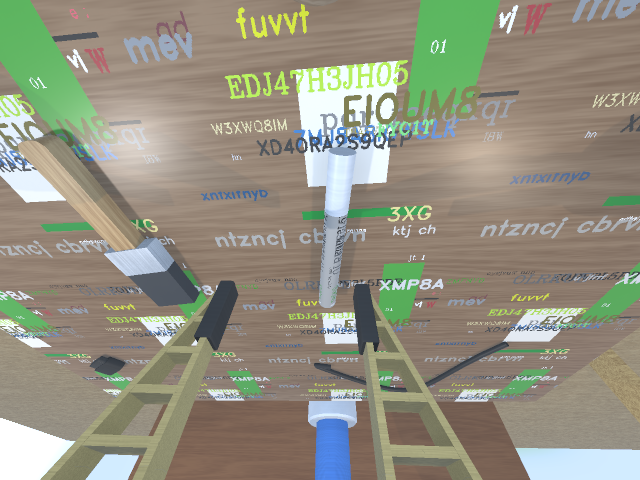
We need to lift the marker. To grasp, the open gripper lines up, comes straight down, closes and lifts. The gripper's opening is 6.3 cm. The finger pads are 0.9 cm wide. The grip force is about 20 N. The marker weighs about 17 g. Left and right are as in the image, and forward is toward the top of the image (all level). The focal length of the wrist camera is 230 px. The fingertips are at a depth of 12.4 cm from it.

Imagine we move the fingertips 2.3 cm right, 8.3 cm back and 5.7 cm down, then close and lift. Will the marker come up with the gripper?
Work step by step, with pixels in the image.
Open fingertips: (298, 298) and (364, 300)
Their height above the table: 0.8 cm
Way in: clear.
The fingers overlap it by 0.8 cm from their tips.
Width at the pads: 1.5 cm
Once gripped, the pads press on it about 5° from head-on.
Weight: about 17 g
Center of mass: (332, 244), 6.8 cm horizontally from the middle of where it's gripped
The pads can hold that.
Answer: Yes.
